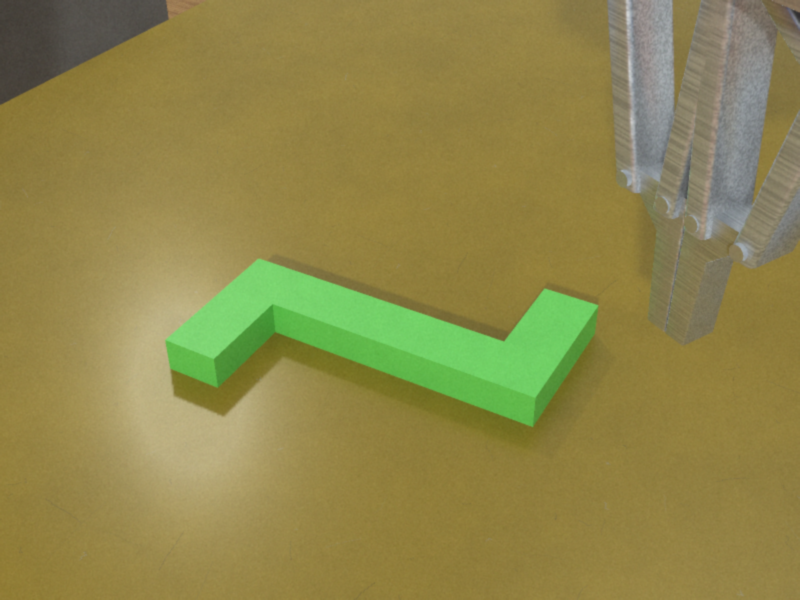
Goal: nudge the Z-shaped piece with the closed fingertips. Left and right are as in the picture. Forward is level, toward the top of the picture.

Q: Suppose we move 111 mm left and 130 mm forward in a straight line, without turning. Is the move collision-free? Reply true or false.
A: true
